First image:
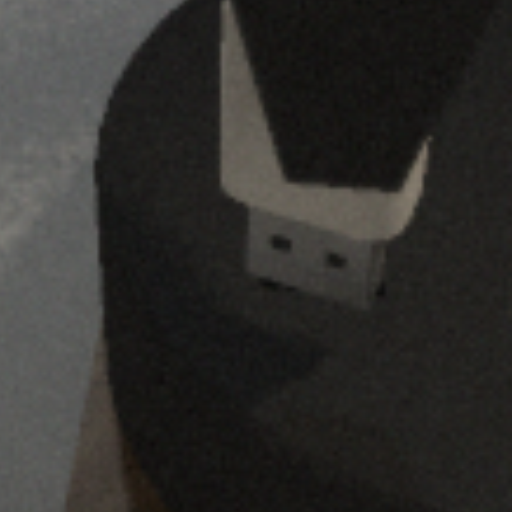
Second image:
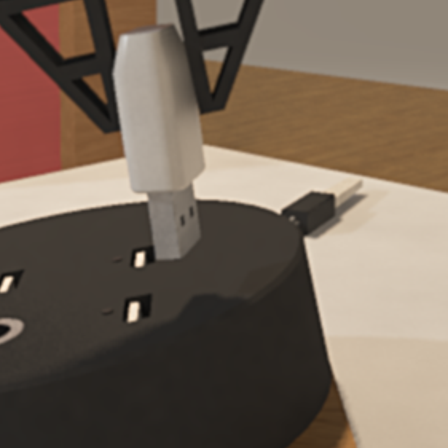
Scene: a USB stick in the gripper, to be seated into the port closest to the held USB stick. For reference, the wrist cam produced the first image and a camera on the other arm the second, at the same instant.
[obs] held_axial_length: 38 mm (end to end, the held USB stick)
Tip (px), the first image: (314, 275)
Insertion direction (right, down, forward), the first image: [-0.05, 0.54, 0.84]
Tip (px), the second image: (179, 249)
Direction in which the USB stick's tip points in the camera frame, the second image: [0.15, 0.98, 0.12]
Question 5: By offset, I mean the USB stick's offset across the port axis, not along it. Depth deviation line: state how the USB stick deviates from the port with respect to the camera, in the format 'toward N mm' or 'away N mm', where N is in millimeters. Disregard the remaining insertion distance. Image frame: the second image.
toward 1.6 mm
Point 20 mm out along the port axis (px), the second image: (112, 197)
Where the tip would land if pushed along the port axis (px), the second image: (190, 299)
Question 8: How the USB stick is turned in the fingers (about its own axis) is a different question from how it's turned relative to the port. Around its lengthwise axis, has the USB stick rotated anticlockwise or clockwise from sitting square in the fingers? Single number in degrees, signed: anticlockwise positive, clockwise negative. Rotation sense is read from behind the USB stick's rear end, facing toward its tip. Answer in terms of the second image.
-17
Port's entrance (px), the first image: (323, 275)
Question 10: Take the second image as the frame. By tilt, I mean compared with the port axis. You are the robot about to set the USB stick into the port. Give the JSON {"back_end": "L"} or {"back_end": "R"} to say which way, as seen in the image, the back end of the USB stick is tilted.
{"back_end": "R"}
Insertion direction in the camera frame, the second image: [0.22, 0.97, 0.11]
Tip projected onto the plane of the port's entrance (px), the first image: (309, 341)
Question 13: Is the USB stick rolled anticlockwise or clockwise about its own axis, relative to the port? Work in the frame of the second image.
Clockwise
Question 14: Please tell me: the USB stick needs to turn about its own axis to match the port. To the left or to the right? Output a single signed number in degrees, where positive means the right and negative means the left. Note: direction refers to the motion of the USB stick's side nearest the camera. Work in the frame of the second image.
17
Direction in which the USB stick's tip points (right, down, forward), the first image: [-0.04, 0.48, 0.88]
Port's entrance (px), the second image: (137, 307)
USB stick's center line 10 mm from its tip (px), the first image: (319, 202)
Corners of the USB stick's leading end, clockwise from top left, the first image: (263, 240), (382, 278), (366, 312), (245, 273)
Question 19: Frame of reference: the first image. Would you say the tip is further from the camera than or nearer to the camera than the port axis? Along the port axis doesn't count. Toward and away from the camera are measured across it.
Nearer
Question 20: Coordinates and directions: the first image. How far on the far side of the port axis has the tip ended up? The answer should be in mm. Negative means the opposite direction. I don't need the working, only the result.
-9.3
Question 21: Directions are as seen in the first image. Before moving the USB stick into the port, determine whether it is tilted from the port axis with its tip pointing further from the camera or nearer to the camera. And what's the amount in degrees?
Further, 4°
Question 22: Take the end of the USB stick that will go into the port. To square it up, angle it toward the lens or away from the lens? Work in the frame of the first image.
Toward the lens
